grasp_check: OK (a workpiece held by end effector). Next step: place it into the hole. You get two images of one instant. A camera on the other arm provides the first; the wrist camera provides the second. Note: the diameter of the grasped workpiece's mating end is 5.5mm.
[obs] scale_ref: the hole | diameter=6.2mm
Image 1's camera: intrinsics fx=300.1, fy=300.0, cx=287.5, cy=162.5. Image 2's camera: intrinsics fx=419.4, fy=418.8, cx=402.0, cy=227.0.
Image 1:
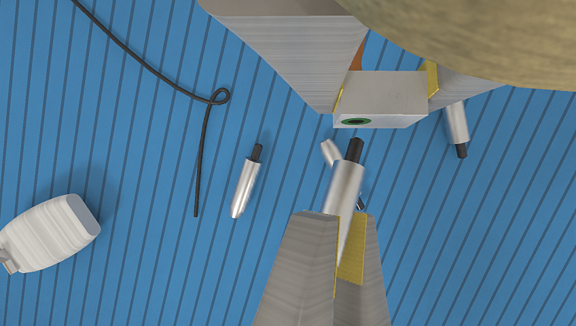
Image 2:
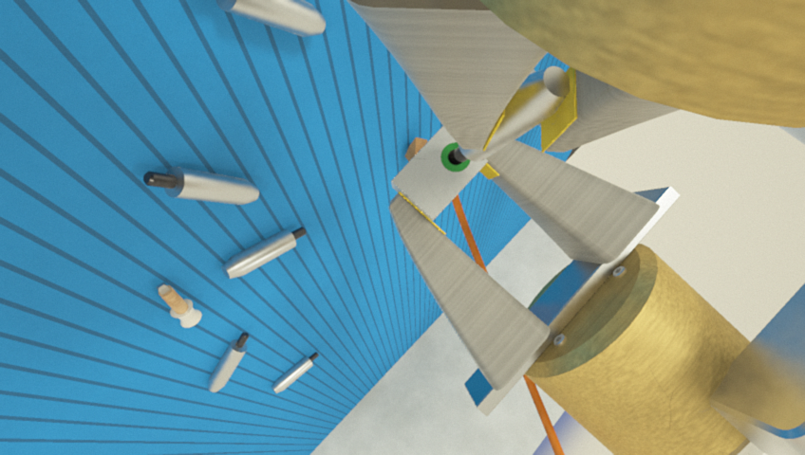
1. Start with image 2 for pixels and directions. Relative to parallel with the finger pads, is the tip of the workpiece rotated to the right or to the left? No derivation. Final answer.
left
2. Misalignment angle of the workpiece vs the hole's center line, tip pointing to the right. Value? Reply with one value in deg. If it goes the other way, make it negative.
-19
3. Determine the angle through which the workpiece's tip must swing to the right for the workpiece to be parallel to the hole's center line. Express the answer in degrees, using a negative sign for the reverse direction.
+19
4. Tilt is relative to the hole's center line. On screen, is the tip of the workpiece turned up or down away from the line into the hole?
down
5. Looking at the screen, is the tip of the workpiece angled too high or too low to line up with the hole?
Too low
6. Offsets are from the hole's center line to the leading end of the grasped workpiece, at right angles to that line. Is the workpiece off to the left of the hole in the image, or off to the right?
It's off to the right.
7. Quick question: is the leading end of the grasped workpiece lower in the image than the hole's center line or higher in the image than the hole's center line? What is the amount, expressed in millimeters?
1.0 mm lower
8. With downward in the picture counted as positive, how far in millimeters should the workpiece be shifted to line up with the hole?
-1.0 mm
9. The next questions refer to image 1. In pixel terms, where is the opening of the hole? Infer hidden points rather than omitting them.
[356, 121]
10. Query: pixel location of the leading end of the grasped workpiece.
[357, 139]
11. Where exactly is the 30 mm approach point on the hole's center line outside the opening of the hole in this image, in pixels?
[357, 200]
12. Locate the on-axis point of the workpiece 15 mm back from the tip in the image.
[346, 176]
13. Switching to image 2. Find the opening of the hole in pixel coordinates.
[455, 157]
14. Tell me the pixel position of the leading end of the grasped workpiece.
[460, 155]
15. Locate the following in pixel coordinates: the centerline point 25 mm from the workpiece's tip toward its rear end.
[496, 127]
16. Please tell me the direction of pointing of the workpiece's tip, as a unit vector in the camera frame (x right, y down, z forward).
[-0.32, 0.18, 0.93]
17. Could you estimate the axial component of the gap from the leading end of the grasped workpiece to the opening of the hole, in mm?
7.1
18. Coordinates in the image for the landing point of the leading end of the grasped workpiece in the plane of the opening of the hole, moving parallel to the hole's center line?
[457, 159]
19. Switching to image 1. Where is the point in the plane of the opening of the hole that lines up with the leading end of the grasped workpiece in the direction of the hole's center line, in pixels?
[357, 120]
